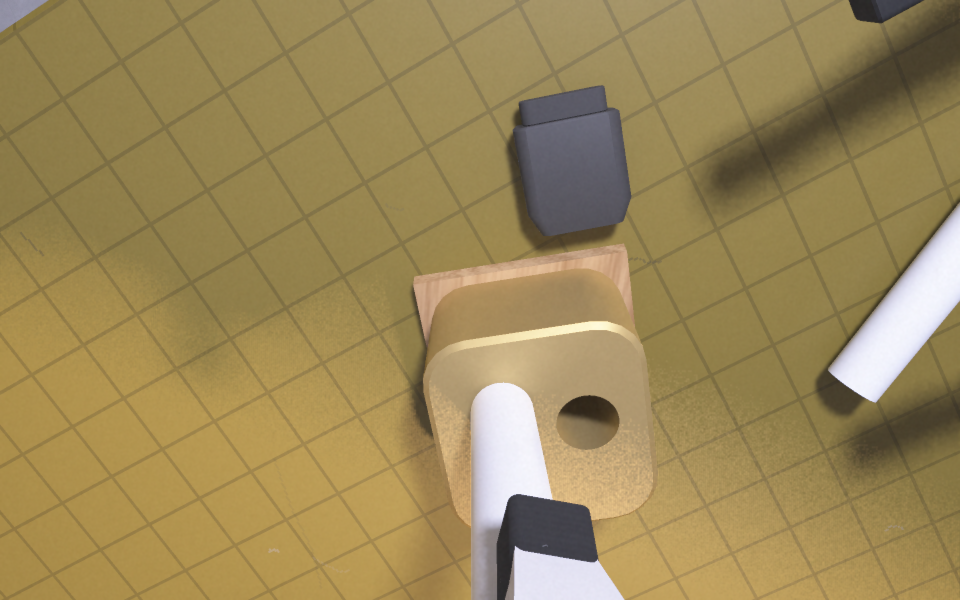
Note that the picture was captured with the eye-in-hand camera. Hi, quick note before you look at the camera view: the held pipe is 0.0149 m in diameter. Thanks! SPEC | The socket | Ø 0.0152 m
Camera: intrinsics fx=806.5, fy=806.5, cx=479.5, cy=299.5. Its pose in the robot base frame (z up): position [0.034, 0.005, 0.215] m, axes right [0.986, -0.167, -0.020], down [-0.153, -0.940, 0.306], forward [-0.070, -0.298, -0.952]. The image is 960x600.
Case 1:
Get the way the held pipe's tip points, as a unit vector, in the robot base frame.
[-0.04, -0.07, -1.00]
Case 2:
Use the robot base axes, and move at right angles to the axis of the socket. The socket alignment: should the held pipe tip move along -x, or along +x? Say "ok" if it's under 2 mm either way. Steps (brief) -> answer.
Move right ≈ 19.9 mm, along [1.00, -0.02, 0.00]
Move to the far side ≈ 6.5 mm, along [-0.02, -1.00, -0.08]
x: 19.9 × 1.0 + 6.5 × -0.02 = 19.8 mm
Answer: +x
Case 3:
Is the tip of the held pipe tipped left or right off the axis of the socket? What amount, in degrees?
Left, 2°
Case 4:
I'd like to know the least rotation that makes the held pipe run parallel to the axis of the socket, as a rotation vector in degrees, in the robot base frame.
[9, -3, 0]
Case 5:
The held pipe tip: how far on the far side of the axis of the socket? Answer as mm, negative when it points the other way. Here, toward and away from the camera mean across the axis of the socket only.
-6.5
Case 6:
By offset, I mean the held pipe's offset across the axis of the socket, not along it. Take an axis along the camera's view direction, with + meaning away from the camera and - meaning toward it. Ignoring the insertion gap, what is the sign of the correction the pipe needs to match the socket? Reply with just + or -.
+
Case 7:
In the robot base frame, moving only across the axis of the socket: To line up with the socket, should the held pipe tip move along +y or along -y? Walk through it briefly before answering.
Move right ≈ 19.9 mm, along [1.00, -0.02, 0.00]
Move to the far side ≈ 6.5 mm, along [-0.02, -1.00, -0.08]
y: 19.9 × -0.02 + 6.5 × -1.0 = -6.9 mm
Answer: -y
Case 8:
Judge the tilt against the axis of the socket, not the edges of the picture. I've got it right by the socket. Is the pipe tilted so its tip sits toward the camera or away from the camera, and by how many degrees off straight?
Tip away from the camera, 9°
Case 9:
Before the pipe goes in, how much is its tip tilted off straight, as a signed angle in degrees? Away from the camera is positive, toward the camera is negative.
+9°
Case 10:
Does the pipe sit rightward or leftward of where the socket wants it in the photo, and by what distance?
Leftward, 19.9 mm
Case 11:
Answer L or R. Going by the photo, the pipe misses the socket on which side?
L
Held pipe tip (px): (502, 412)
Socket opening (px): (587, 422)
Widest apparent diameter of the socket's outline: 63 px
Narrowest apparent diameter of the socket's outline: 54 px
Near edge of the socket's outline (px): (584, 395)
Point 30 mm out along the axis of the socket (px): (604, 499)
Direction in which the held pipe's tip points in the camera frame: [-0.01, -0.23, 0.97]
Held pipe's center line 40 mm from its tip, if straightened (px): (506, 519)
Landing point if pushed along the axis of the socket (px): (502, 409)
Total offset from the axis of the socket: 20.9 mm
